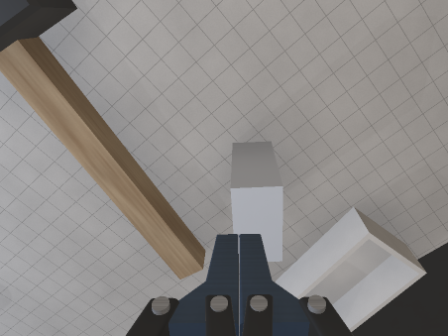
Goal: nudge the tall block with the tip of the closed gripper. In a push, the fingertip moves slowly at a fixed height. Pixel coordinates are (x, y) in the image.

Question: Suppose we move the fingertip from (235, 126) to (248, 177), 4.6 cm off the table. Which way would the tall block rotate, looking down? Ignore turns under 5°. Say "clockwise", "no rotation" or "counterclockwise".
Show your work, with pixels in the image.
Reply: In the image, it goes mostly down.
The center of mass is at (255, 196). Projected to the push's height, it's at (256, 206).
The push's line passes through the center of mass.
Pushing down, through the center of mass, slides it with almost no turn.
Answer: no rotation
